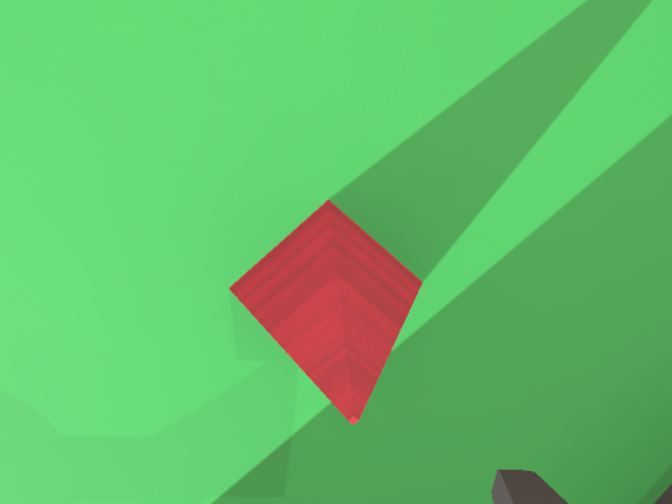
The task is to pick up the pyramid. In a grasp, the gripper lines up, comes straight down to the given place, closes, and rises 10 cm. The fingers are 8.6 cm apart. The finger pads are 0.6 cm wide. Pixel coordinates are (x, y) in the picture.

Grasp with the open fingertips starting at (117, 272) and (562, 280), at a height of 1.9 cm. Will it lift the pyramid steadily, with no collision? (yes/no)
no
